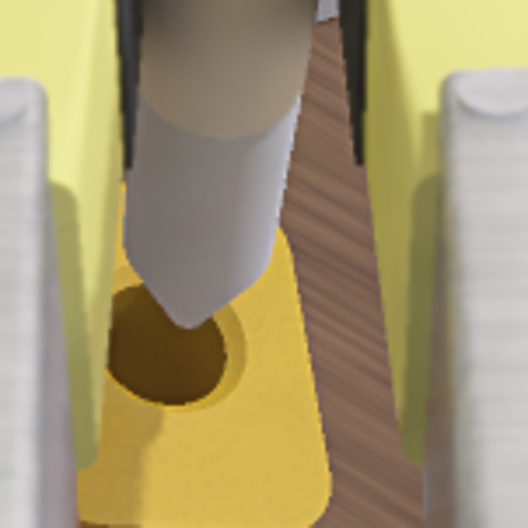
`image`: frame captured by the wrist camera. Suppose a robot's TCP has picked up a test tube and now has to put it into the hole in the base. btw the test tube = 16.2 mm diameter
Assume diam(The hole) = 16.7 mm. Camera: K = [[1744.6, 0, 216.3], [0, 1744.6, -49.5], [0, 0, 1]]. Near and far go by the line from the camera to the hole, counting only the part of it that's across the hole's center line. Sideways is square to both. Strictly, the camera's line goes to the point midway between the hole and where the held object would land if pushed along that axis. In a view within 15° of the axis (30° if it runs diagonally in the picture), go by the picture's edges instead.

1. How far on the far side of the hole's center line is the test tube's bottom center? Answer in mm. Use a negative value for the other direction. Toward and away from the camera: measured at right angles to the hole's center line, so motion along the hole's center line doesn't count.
-5
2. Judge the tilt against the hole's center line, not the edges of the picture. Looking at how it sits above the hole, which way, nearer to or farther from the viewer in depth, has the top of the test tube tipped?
Toward the viewer
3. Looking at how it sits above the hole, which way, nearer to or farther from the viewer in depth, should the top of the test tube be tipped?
Away from the viewer
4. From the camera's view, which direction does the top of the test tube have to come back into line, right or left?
Right
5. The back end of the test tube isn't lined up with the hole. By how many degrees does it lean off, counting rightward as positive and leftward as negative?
-13°
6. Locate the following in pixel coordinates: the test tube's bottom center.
x=187, y=312
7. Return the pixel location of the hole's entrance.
x=166, y=334
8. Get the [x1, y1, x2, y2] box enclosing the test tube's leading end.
[170, 297, 205, 327]
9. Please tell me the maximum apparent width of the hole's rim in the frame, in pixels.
140
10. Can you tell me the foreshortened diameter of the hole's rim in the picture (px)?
112
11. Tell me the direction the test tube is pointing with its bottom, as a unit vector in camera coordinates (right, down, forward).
[-0.08, 0.70, 0.71]
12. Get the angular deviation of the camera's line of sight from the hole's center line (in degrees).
38
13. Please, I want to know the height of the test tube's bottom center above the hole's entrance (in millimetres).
12
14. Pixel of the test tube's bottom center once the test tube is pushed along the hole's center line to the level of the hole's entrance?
x=152, y=369
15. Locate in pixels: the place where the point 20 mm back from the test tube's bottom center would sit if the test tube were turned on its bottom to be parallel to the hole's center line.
x=251, y=209
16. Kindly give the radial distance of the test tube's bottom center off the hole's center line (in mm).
5
